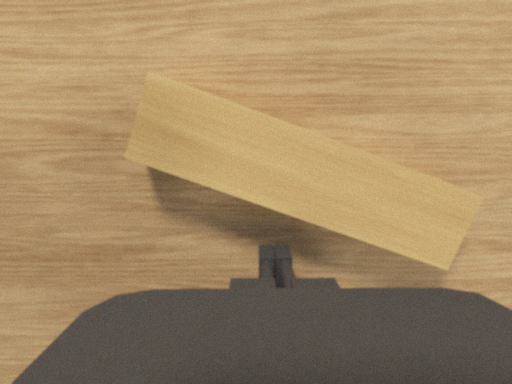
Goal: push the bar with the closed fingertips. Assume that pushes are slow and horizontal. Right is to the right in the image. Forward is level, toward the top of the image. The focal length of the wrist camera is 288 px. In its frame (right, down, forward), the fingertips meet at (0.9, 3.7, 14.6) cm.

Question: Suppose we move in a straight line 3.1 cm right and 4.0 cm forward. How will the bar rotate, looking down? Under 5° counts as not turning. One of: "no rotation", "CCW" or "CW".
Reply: CCW
